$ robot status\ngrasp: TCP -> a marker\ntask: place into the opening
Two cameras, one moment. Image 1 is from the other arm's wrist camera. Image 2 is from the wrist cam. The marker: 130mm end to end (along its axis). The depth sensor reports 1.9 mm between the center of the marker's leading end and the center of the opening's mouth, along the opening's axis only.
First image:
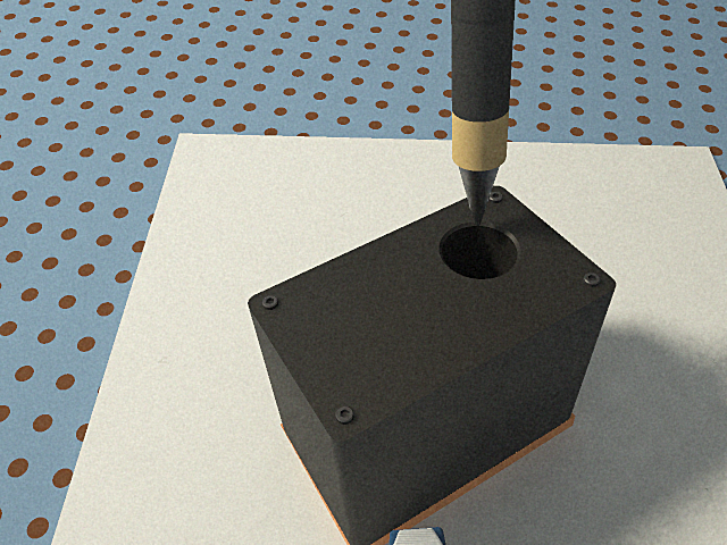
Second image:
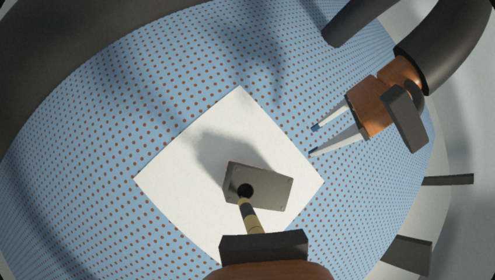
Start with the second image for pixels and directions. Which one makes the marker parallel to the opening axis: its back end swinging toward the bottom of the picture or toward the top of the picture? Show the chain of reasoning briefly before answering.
Leading end at (241, 196)
50 mm back along its center line: (247, 212)
If it were straight, that would be at (249, 208)
The difference has a component of 4.2 px toward the bottom of the picture
At about 0.88 px/mm, that's 4.2 / 0.88 = 4.8 mm
Its back end leans asin(4.8 / 50) = 6° that way, so its leading end points toward the top of the picture
Answer: up

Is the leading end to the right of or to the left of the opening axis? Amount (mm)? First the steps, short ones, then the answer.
Leading end at (241, 196), opening at (245, 191)
Gap along the axis ≈ 1.9 mm
Pushed straight in, it lands at (240, 195)
Its miss has a component of 4.5 px left
Scale that way ≈ 0.75 px/mm
Offset = 4.5 / 0.75 = 6.0 mm
Answer: 6.0 mm left

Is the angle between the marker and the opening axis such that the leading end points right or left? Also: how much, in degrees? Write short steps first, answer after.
Leading end at (241, 196)
50 mm back along its center line: (247, 212)
If it were straight, that would be at (249, 208)
The difference has a component of 1.7 px left
At about 0.95 px/mm, that's 1.7 / 0.95 = 1.8 mm
Its back end leans asin(1.8 / 50) = 2° that way, so its leading end points right
Answer: 2° right

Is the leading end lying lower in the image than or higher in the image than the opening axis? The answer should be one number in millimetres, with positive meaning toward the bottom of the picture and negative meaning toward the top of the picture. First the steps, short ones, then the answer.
Leading end at (241, 196), opening at (245, 191)
Gap along the axis ≈ 1.9 mm
Pushed straight in, it lands at (240, 195)
Its miss has a component of 4.1 px toward the bottom of the picture
Scale that way ≈ 0.72 px/mm
Offset = 4.1 / 0.72 = 5.7 mm
Answer: 5.7
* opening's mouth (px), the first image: (479, 249)
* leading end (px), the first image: (477, 224)
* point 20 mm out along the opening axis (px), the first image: (485, 196)
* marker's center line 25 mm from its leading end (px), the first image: (479, 150)
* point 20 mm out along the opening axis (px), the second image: (248, 195)
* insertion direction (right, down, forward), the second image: [-0.21, 0.04, 0.98]
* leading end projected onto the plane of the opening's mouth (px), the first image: (476, 229)

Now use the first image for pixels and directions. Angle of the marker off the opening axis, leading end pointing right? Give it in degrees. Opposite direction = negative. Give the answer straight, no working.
3

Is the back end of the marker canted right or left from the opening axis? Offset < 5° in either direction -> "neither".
neither
